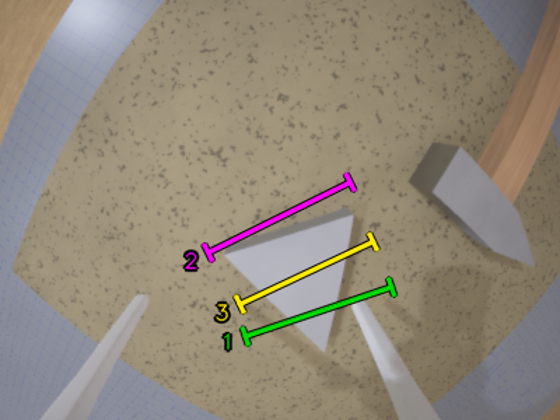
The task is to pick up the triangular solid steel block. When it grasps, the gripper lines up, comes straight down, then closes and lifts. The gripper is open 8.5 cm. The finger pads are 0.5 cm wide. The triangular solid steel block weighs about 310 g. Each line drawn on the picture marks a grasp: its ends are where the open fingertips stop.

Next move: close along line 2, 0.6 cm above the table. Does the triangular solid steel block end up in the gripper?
No.
